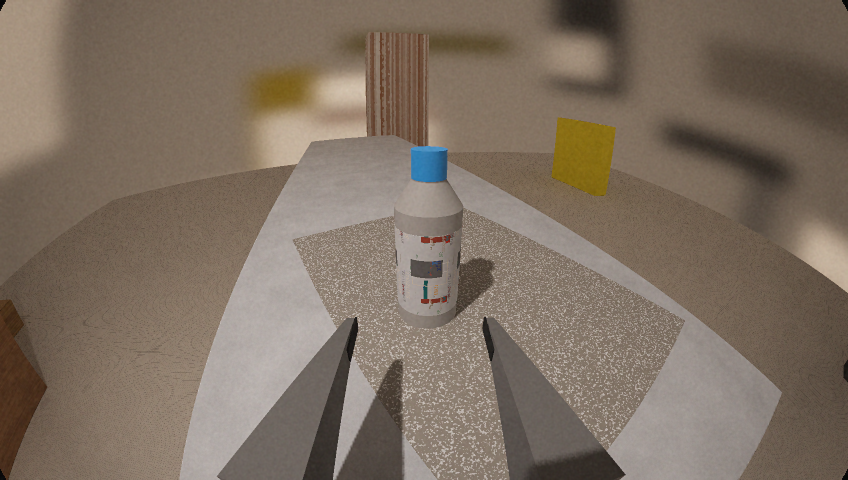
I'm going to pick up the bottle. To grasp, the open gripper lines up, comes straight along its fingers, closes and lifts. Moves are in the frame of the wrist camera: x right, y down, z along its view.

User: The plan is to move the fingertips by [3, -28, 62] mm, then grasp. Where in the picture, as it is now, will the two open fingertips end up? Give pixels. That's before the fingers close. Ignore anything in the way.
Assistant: [377, 267] and [472, 267]

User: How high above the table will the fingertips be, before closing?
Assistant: 62 mm

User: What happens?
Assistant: A finger catches its edge, and pushes it aside.

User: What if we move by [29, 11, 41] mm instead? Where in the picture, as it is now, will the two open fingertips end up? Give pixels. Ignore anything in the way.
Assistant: [408, 322] and [509, 320]

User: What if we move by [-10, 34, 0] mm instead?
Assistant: [344, 371] and [464, 373]
